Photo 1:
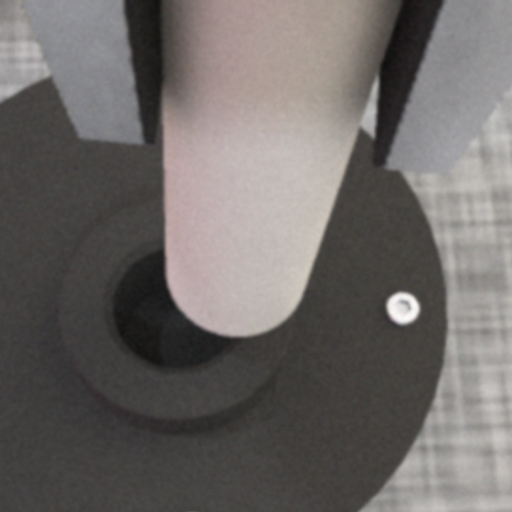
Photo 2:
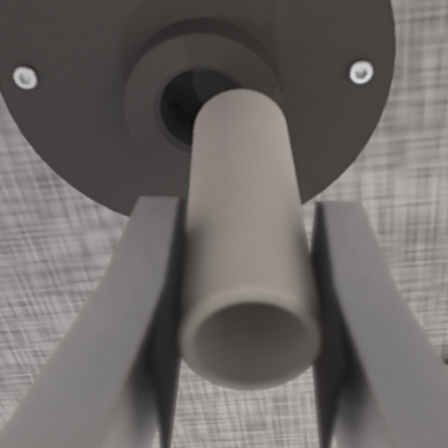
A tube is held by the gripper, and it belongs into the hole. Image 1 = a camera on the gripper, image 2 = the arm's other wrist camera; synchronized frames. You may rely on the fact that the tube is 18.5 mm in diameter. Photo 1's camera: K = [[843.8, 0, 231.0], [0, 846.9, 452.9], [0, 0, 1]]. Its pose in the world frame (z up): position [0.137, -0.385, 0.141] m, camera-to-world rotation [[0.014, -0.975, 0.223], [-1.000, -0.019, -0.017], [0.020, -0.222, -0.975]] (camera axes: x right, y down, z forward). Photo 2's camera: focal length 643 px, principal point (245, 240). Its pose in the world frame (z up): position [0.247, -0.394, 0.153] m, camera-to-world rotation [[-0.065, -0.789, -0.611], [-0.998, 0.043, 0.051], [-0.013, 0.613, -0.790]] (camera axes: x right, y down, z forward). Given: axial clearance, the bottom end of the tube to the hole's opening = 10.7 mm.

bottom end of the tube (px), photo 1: (236, 270)
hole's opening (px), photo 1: (177, 303)
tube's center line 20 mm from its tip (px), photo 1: (249, 187)
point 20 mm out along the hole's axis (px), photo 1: (170, 237)
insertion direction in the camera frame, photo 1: [-0.02, 0.22, 0.97]
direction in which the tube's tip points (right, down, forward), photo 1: [-0.06, 0.25, 0.97]
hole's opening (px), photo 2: (202, 112)
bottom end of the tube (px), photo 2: (240, 133)
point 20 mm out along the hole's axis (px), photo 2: (196, 160)
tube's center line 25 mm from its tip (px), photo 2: (243, 200)
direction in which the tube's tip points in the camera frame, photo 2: [-0.03, -0.59, 0.81]
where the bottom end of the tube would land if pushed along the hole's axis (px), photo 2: (241, 109)
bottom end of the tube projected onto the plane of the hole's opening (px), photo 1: (234, 302)
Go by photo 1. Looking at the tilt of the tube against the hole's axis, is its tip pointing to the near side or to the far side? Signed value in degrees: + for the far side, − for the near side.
-1
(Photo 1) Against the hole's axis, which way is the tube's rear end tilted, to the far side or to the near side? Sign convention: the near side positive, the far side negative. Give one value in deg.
-1
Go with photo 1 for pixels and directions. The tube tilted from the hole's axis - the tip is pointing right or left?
left
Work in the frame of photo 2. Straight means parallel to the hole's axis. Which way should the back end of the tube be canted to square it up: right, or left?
It should be canted left.
